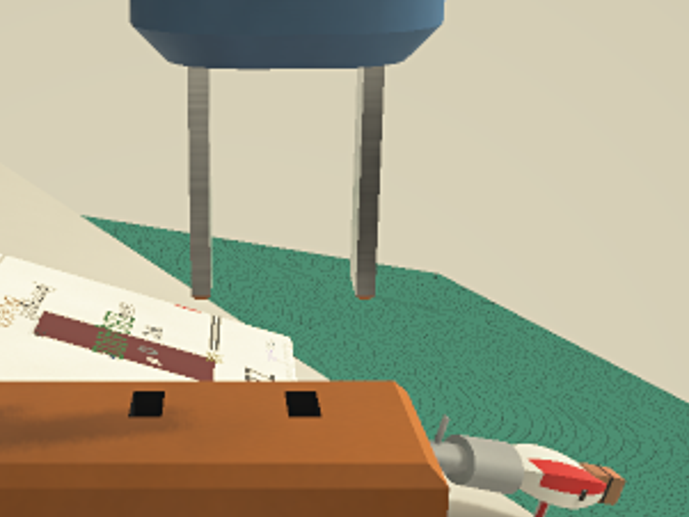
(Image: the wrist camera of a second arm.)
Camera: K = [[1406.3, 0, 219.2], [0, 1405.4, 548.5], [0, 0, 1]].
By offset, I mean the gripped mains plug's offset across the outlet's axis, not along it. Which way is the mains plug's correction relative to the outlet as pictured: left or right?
Left

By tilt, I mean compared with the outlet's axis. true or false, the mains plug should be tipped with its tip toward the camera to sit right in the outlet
true
